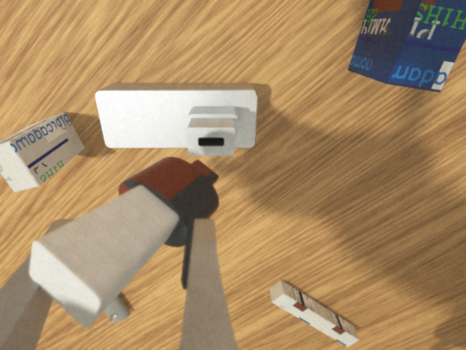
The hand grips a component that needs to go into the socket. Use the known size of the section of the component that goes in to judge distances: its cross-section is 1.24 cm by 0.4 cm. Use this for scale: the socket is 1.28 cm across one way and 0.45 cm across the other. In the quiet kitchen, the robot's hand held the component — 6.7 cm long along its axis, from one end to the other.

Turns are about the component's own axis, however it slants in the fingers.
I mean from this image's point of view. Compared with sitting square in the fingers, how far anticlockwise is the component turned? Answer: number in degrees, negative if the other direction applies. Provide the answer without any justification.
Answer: -30

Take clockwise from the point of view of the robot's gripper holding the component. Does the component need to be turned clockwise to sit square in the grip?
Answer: No

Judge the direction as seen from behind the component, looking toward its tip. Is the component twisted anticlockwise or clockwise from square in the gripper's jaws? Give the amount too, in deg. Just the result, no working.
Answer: Clockwise, 30°

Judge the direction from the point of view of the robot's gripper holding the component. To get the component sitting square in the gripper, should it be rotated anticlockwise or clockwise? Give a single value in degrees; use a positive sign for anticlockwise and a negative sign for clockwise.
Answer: 30
